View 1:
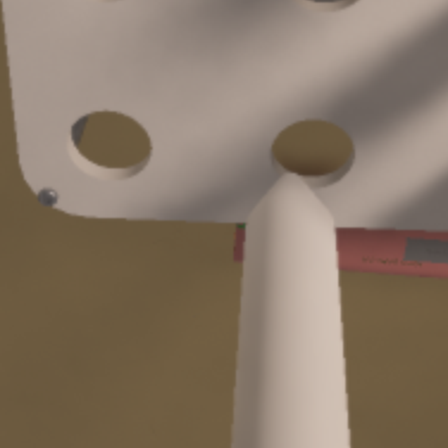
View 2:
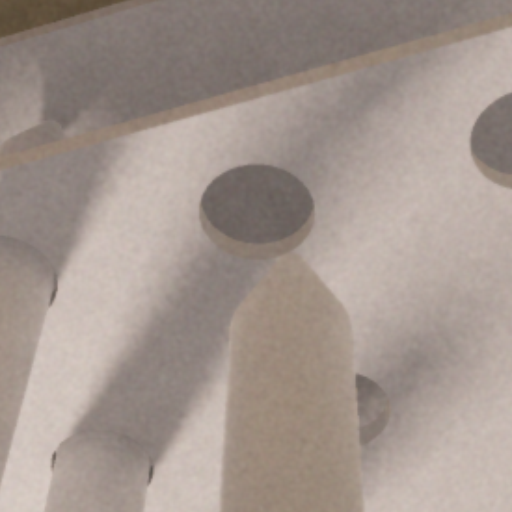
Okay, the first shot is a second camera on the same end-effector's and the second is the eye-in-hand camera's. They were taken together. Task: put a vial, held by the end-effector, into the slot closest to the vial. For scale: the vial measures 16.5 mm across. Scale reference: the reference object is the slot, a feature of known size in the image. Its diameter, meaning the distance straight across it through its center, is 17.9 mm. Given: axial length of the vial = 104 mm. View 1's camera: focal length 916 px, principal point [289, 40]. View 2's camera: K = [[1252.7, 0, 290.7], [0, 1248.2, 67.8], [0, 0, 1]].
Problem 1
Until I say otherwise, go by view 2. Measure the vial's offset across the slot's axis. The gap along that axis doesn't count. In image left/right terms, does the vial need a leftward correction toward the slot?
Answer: Yes
